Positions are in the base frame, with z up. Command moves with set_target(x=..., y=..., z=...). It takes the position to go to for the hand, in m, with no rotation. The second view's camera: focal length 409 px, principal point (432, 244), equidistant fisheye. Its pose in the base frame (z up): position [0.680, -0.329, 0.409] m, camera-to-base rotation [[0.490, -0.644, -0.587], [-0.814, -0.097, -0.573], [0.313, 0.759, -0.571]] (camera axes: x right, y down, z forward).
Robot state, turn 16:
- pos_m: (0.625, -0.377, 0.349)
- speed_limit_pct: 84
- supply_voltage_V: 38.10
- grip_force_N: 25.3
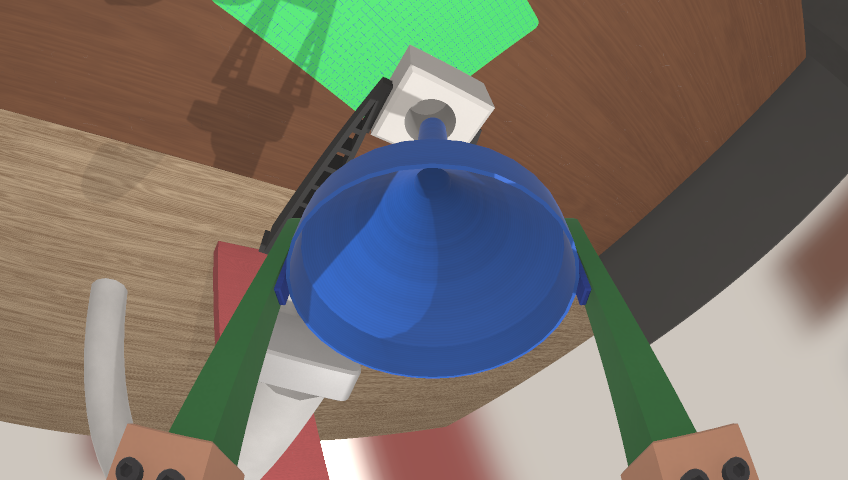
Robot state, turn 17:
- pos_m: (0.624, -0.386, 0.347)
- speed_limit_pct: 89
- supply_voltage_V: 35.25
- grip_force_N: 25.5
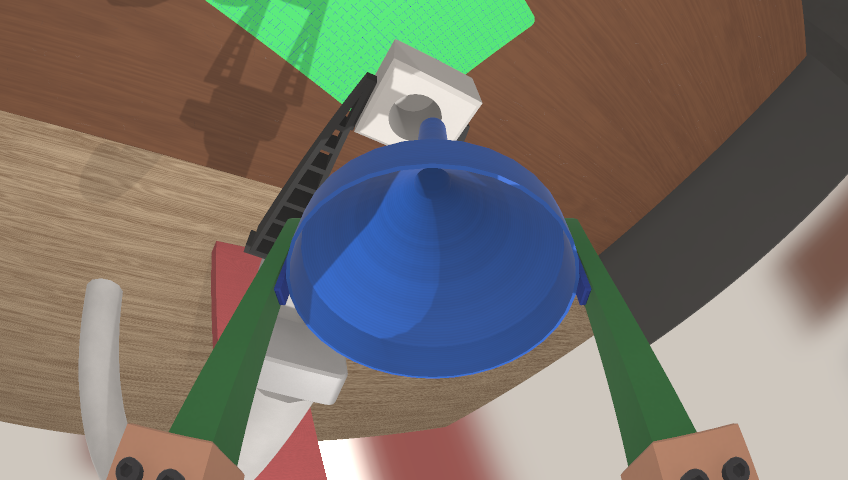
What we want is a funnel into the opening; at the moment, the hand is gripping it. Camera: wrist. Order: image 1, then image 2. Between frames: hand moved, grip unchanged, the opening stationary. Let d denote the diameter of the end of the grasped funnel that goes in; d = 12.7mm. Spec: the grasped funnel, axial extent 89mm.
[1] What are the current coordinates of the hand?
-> (0.624, -0.386, 0.347)

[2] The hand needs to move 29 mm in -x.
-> set_target(x=0.595, y=-0.386, z=0.347)

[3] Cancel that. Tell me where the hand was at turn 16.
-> (0.625, -0.377, 0.349)
